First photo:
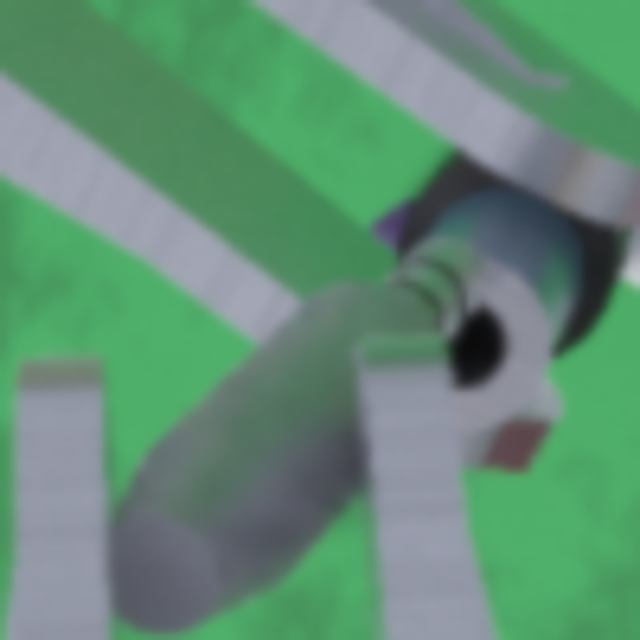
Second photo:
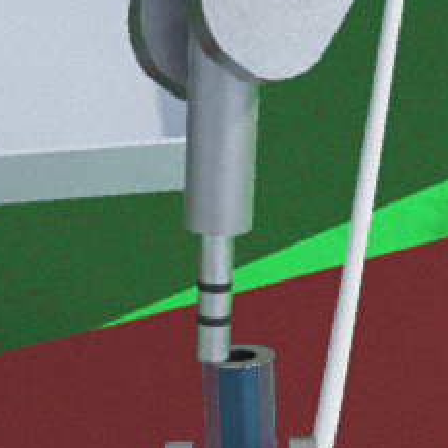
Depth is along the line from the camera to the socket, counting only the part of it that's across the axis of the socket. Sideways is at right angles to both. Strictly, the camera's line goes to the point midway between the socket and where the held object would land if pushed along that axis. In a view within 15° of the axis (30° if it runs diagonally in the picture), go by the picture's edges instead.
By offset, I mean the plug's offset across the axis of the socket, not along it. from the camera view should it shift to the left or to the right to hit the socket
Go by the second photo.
to the right

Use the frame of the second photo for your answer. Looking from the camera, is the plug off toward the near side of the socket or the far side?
Near side

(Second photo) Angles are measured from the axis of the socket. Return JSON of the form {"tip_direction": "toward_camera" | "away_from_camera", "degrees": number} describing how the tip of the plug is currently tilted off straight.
{"tip_direction": "away_from_camera", "degrees": 5}

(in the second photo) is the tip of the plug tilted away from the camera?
yes

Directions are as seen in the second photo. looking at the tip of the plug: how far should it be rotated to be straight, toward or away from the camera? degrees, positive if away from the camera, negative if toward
-5°

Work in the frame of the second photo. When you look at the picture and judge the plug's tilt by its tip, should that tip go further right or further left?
The tip should go further right.

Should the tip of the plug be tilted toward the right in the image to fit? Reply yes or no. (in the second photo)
yes

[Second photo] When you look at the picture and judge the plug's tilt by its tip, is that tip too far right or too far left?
The tip is too far left.
